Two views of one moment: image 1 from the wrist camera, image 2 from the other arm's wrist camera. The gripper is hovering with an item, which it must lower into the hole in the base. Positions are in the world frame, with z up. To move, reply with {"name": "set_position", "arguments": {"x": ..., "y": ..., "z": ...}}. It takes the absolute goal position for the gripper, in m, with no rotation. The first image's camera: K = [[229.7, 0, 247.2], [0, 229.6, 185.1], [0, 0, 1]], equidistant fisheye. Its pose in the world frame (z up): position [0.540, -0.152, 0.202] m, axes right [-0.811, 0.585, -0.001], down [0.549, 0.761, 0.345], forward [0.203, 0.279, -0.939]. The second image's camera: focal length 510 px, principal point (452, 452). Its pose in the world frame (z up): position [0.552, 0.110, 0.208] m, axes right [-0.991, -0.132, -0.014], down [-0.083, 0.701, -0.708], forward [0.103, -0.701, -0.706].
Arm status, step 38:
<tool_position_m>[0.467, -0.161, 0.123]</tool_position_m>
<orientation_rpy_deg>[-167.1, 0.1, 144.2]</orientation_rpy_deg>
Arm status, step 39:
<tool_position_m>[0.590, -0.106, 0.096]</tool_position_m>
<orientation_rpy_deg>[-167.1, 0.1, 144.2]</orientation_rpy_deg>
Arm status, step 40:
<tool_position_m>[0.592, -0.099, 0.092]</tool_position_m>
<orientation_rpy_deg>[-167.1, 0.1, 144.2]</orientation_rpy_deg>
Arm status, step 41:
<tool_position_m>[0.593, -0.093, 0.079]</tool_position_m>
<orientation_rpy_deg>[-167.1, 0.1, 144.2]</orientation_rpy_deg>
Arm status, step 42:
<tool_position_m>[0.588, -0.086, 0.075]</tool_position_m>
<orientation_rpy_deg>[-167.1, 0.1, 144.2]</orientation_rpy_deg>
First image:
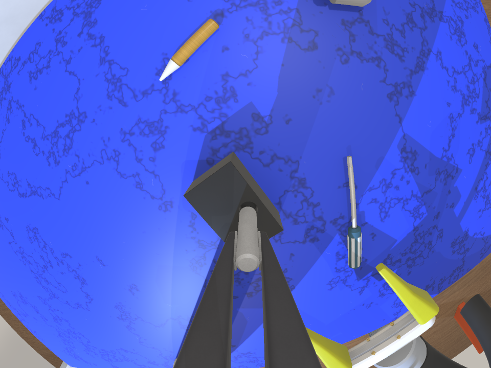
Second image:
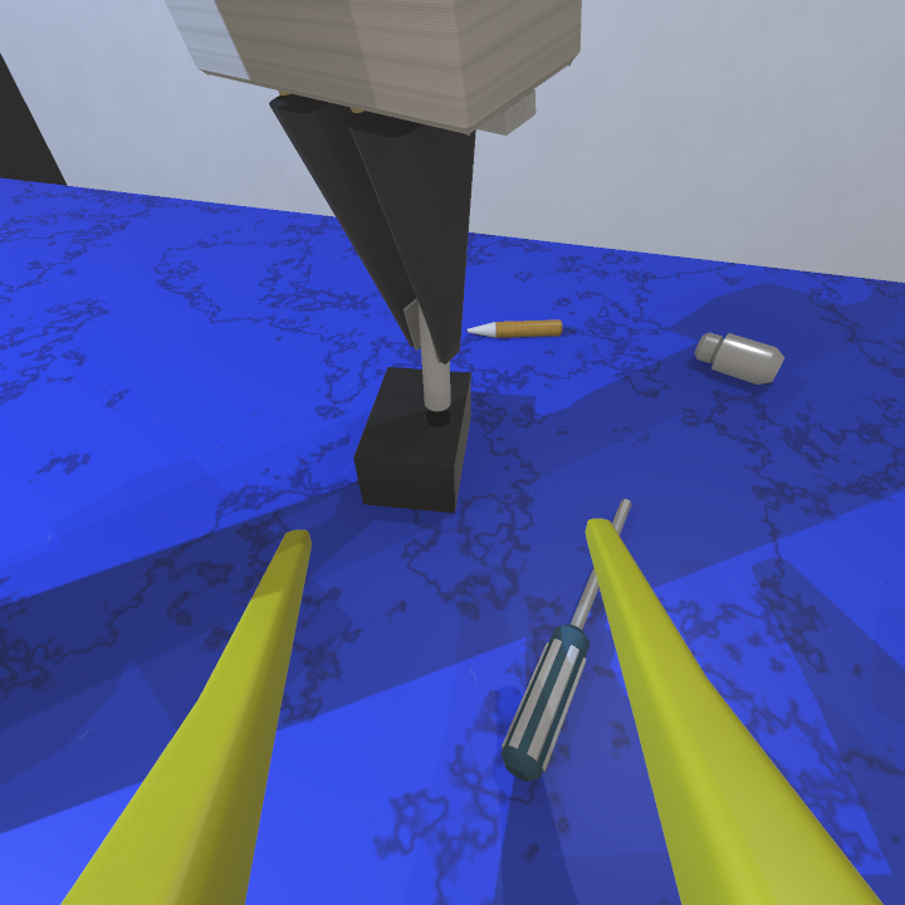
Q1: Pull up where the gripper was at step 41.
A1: [0.593, -0.093, 0.079]
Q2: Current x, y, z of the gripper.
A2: [0.588, -0.086, 0.075]
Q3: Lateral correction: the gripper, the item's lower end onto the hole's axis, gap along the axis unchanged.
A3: {"name": "set_position", "arguments": {"x": 0.588, "y": -0.085, "z": 0.075}}
